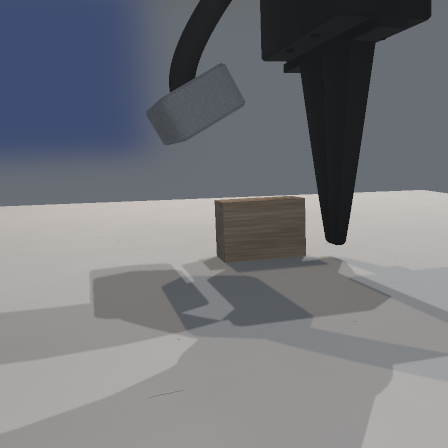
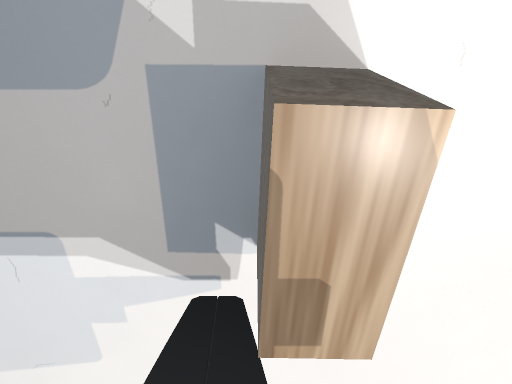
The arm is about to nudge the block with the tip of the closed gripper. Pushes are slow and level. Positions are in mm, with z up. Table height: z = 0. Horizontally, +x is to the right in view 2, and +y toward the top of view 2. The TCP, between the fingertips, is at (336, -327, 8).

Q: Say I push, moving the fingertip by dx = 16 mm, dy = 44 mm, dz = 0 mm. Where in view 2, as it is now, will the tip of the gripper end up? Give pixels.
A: (278, 161)

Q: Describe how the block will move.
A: It slides along with almost no turn.

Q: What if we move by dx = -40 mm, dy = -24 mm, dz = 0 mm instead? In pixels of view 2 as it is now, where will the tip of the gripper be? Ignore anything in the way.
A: (100, 353)
